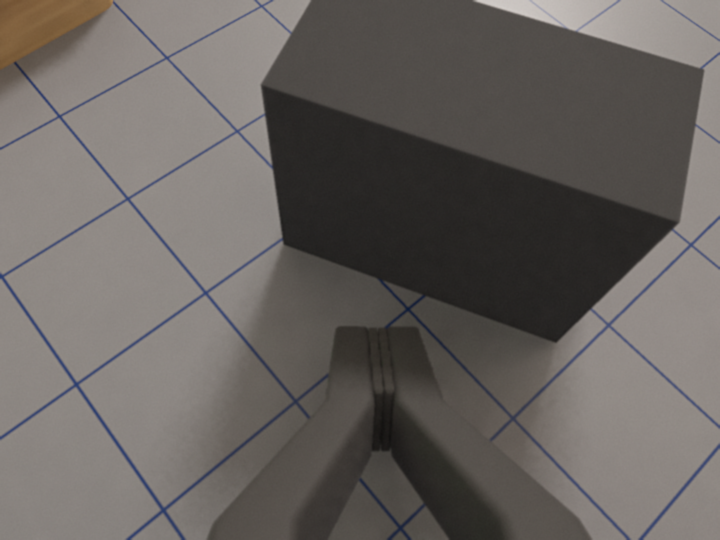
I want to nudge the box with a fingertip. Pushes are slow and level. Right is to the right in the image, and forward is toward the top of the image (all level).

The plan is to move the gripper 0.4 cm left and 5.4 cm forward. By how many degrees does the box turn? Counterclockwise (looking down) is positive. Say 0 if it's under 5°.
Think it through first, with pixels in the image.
The push goes from (375, 355) to (357, 155).
In the image, it goes mostly up.
The center of mass is at (457, 172). Projected to the push's height, it's at (444, 213).
The push's line passes left of the center of mass.
Pushing up, left of the center of mass, turns it clockwise.
Answer: -40
